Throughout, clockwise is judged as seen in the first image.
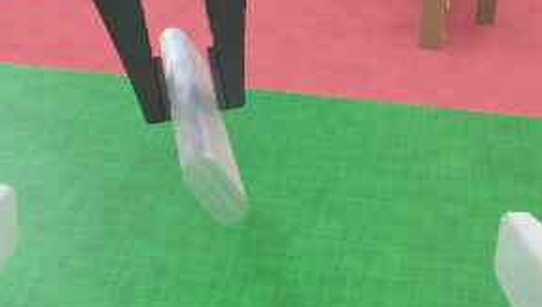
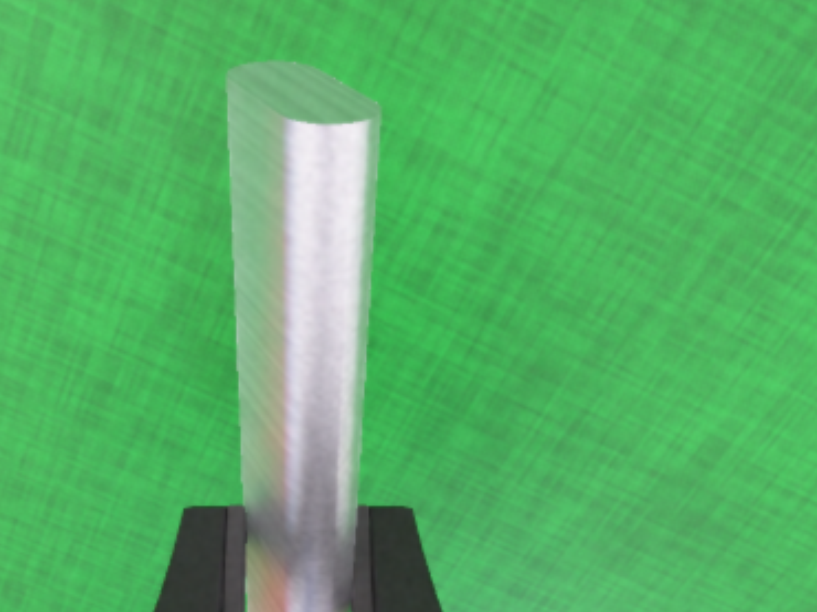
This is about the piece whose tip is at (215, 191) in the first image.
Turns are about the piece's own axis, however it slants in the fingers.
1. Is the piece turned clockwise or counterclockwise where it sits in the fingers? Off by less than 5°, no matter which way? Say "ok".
Counterclockwise
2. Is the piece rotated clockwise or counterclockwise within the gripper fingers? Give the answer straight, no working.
Counterclockwise
